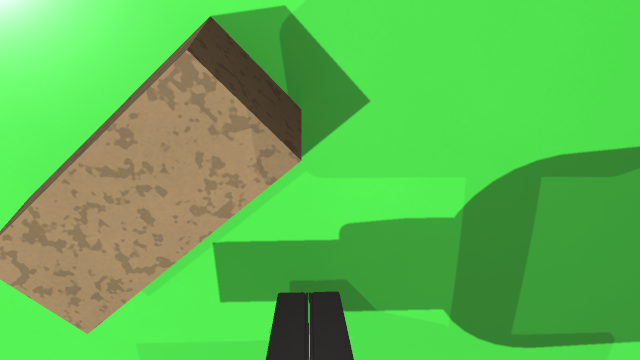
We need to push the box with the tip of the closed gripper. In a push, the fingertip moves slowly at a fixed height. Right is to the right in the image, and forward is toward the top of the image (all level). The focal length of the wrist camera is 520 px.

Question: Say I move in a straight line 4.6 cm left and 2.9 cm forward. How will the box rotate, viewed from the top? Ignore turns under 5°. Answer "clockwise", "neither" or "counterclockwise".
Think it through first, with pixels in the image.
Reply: The push goes from (308, 305) to (96, 209).
In the image, it goes mostly left.
The center of mass is at (146, 181). Projected to the push's height, it's at (149, 175).
The push's line passes below the center of mass.
Pushing left, below the center of mass, turns it clockwise.
Answer: clockwise
